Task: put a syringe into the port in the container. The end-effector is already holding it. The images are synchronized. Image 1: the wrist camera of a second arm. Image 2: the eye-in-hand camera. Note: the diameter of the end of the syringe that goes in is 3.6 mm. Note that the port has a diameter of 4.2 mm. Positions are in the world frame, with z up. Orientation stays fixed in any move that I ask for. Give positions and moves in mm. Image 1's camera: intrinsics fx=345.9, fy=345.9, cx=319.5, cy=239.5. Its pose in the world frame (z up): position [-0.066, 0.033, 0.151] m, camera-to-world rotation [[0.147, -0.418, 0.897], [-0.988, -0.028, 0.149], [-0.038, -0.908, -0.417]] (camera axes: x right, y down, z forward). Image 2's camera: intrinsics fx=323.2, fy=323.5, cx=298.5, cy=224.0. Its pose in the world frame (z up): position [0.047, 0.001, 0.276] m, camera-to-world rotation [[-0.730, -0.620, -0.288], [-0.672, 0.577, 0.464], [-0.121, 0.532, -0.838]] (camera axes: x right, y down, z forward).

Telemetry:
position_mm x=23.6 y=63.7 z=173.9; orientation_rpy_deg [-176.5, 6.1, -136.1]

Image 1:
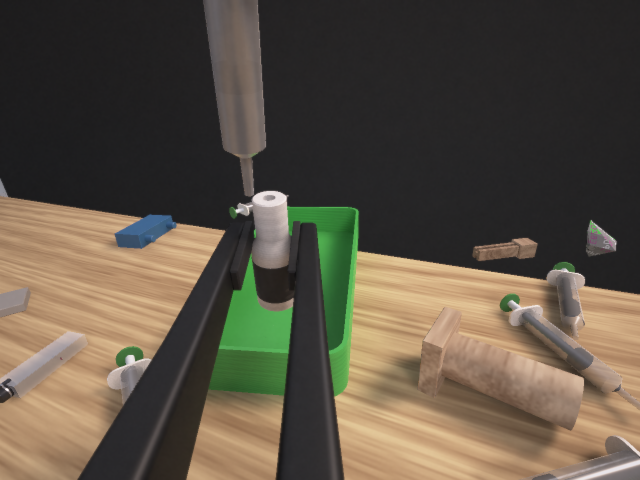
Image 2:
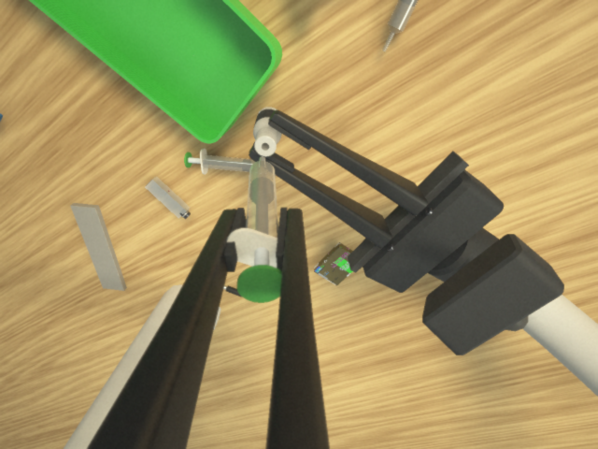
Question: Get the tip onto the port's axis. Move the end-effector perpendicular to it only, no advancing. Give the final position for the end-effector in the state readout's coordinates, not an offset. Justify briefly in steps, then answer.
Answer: Now at x=23.6 y=63.7 z=173.9
Move by x=2.5 y=-5.4 z=0.1
x: 23.6 + 2.5 = 26.1
y: 63.7 - 5.4 = 58.3
z: 173.9 + 0.1 = 174.0
=> x=26.1 y=58.3 z=174.0
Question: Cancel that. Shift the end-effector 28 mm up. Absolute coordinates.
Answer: x=23.6 y=63.7 z=201.9
